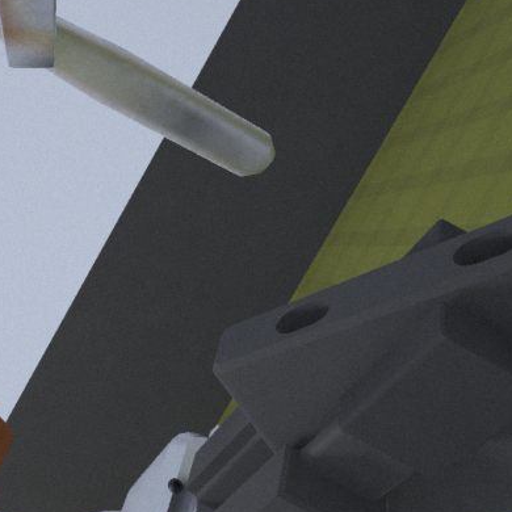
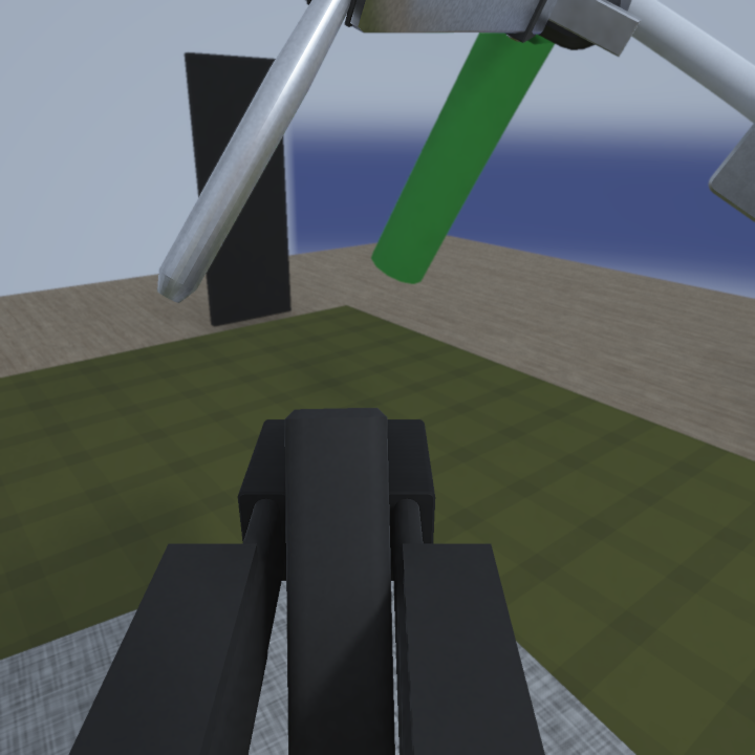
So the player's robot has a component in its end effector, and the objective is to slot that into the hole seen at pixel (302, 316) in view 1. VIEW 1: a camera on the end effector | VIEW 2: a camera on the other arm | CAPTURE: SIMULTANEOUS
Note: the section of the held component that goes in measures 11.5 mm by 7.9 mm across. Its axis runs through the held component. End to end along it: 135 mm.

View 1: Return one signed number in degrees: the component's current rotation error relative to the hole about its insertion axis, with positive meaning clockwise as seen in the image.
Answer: -15.8

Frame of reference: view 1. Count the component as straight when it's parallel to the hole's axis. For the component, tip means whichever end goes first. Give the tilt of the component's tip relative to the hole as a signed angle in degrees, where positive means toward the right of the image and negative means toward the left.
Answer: +20.5°

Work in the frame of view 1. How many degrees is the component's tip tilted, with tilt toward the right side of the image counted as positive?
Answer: 20.5°

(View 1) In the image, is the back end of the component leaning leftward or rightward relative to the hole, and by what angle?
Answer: Leftward, 20.5°

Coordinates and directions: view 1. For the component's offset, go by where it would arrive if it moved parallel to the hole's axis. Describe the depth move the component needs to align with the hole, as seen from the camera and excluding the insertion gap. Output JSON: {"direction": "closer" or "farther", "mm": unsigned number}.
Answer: {"direction": "closer", "mm": 31.7}

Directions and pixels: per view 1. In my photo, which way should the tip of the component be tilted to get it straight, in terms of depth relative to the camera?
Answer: Toward the camera

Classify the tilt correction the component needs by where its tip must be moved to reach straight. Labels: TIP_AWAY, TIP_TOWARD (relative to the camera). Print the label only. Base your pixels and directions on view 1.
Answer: TIP_TOWARD

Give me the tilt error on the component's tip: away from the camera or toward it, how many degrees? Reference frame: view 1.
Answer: Away from the camera, 27.3°

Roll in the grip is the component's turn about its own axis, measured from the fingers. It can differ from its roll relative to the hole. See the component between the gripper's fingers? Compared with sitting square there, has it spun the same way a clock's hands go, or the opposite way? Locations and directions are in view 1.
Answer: It has spun the opposite way to a clock's hands, by 23.7°.

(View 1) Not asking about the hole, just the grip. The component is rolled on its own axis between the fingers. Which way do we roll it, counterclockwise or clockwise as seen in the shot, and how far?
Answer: Clockwise, 23.7°

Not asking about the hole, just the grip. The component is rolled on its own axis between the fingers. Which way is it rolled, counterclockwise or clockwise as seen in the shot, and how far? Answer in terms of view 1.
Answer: Counterclockwise, 23.7°

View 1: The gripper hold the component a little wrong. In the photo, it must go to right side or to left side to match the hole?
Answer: Left side

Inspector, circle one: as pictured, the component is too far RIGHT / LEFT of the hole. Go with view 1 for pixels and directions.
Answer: Right

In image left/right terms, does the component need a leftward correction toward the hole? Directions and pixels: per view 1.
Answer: Yes
